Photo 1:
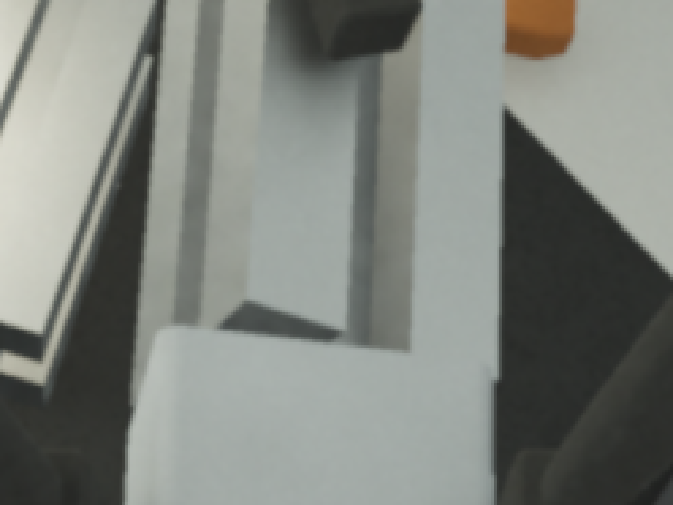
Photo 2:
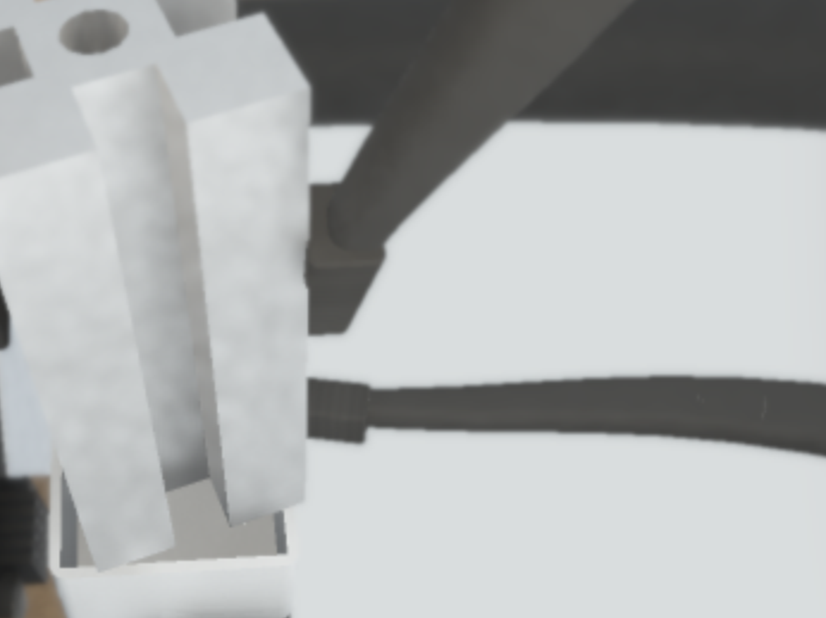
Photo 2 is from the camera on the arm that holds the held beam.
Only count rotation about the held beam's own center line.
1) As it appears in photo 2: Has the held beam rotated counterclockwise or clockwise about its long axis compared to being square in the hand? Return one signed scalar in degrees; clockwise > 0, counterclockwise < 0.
-15.8
